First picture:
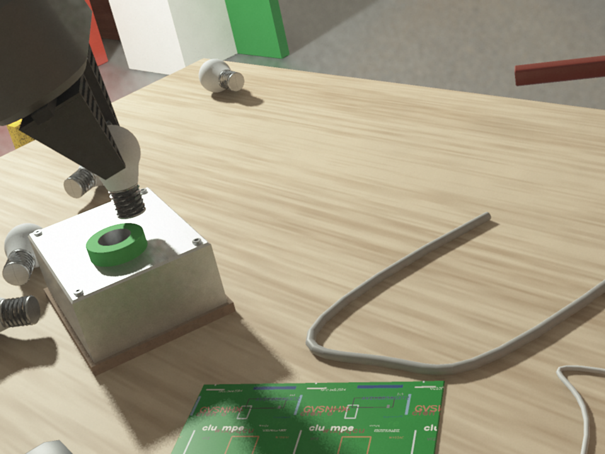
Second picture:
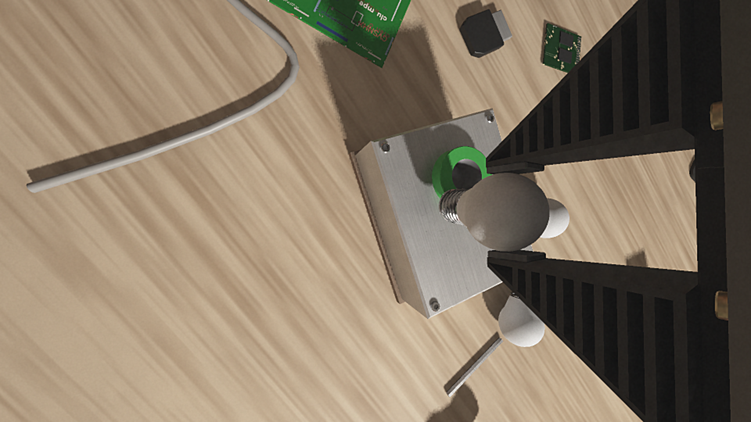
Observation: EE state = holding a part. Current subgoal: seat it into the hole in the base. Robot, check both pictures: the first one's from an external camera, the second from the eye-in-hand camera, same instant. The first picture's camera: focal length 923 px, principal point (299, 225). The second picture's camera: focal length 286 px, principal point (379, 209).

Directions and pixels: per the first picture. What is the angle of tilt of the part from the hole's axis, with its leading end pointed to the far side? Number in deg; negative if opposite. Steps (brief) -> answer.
Leading end at (132, 213)
20 mm back along its center line: (121, 179)
If it were straight, that would be at (121, 181)
The difference has a component of 1.4 px to the far side
At about 0.71 px/mm, that's 1.4 / 0.71 = 2.0 mm
Its tail end leans asin(2.0 / 20) = 6° that way, so its leading end points to the near side
Answer: -6

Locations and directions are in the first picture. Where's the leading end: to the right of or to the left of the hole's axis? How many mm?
12.8 mm right

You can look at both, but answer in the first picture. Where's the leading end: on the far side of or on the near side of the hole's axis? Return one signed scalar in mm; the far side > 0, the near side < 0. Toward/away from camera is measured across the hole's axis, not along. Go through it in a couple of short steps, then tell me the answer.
The first picture: leading end at (132, 213), hole at (114, 237)
The second picture: leading end at (452, 205), hole at (467, 176)
Let g be the gap along the axis, d the offset away from the first picture's camera, and s the offset to the right in the first picture
s ≈ 12.8 mm
In the first picture it looks 9.1 mm out along the axis: 0.9 g + 0.43 d - 0.01 s = 9.1
In the second picture it looks 12.7 mm across the axis (down is positive): 1.0 d - 0.08 s = 12.7
Solving: g = 3.7 mm, d = 13.7 mm
Answer: 13.7
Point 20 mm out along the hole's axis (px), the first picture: (103, 204)
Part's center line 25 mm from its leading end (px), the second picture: (485, 209)
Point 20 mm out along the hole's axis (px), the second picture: (493, 170)
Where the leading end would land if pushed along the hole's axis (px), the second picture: (448, 205)
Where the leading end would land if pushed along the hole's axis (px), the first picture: (133, 219)
